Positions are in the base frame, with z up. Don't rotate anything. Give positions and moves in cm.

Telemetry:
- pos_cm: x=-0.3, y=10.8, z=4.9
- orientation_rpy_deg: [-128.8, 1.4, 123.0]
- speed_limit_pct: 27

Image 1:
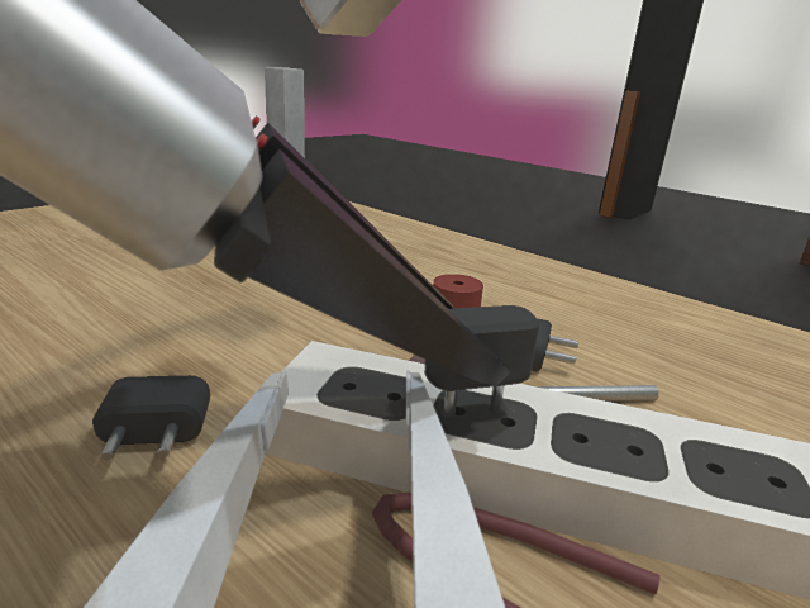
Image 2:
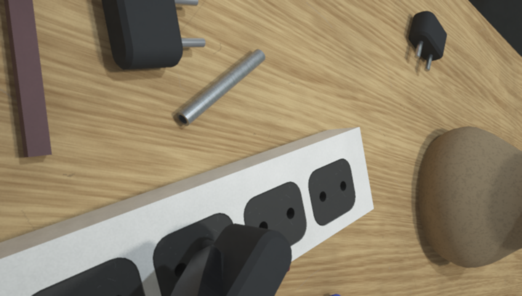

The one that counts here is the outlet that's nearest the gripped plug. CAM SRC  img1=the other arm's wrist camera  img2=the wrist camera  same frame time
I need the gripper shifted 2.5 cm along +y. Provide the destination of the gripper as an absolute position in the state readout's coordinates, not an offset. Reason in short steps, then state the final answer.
Now at x=-0.3, y=10.8, z=4.9
Move by x=0.0, y=2.5, z=0.0
x: -0.3 + 0.0 = -0.3
y: 10.8 + 2.5 = 13.3
z: 4.9 + 0.0 = 4.9
Answer: x=-0.3, y=13.3, z=4.9
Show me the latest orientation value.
[-128.8, 1.4, 123.0]
